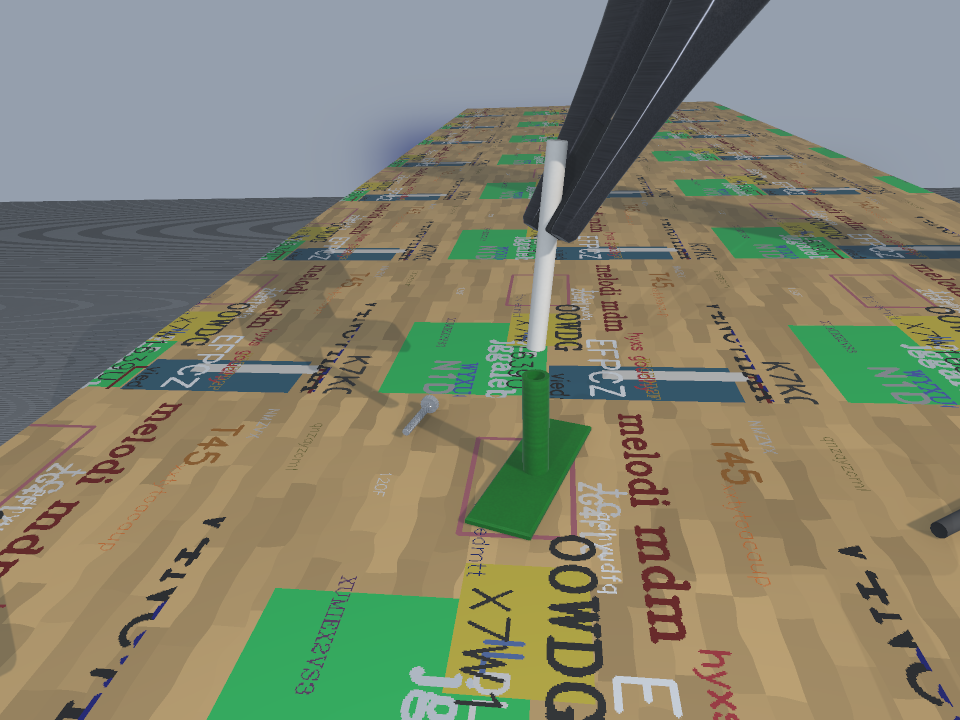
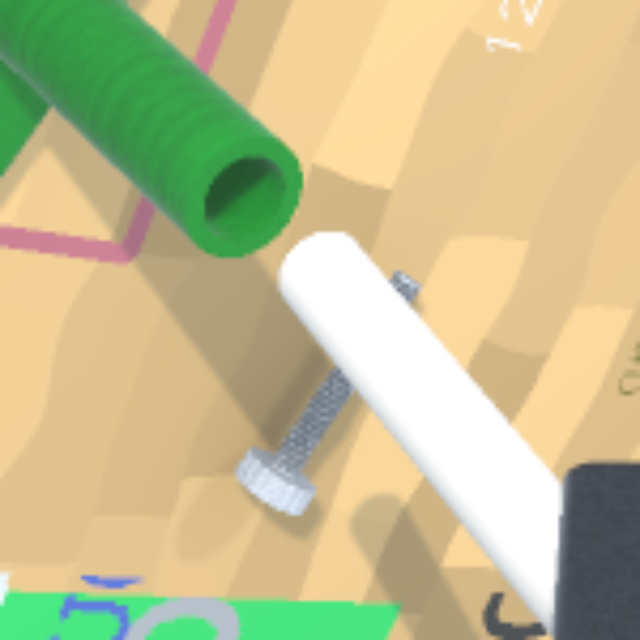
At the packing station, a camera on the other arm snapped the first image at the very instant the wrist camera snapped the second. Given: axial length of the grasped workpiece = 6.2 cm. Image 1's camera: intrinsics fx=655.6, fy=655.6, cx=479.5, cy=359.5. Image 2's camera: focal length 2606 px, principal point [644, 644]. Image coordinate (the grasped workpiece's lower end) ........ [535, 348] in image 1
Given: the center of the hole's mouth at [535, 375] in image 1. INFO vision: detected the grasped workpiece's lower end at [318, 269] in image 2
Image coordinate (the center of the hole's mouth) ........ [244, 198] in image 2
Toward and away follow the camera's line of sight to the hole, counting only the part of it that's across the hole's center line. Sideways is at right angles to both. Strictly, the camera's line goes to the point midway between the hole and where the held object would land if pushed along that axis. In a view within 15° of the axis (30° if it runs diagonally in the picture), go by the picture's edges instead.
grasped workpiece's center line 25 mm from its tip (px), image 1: [543, 271]
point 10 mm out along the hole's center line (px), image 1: [535, 347]
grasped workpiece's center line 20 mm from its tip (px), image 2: [463, 445]
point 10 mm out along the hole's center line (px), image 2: [324, 272]
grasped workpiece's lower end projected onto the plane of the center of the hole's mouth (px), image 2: [243, 199]
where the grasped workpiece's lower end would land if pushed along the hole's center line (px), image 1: [535, 375]
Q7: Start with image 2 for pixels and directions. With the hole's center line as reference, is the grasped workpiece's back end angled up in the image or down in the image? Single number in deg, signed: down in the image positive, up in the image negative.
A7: 5
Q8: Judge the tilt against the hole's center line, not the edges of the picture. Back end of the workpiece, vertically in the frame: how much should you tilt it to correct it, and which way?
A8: 5°, up
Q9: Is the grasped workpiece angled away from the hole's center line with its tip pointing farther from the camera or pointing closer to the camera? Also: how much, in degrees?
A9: 4 degrees farther
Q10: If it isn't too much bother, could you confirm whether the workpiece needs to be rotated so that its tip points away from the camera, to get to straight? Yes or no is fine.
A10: No
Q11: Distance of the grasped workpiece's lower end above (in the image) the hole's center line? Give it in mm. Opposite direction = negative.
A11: -0.1
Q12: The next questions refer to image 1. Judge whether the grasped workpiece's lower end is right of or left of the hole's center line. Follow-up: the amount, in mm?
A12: 0.0 mm
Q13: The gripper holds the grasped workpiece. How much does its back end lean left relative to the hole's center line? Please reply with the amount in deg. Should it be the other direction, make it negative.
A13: -6
